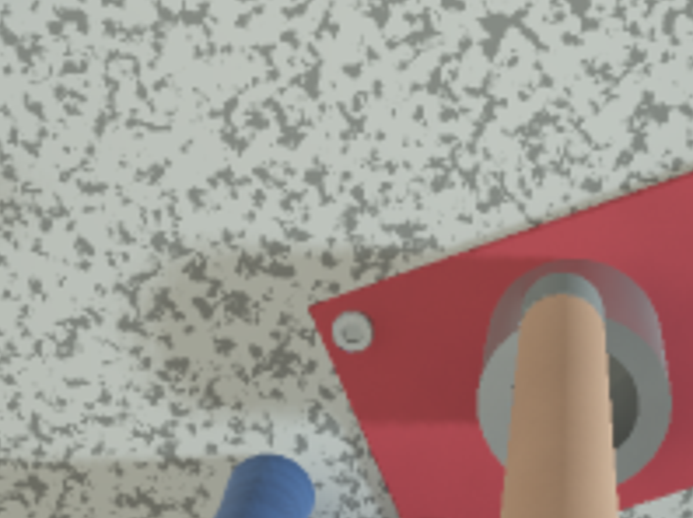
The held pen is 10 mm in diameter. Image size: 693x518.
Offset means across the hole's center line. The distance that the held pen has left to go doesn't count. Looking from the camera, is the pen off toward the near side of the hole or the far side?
Near side
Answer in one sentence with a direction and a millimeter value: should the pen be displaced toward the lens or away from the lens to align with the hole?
It should be displaced 19.1 mm away from the lens.
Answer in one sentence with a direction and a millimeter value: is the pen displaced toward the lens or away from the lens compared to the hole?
It is displaced 19.1 mm toward the lens.
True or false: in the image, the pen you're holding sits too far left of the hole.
True
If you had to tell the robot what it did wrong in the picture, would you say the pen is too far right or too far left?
I'd say it's too far left.
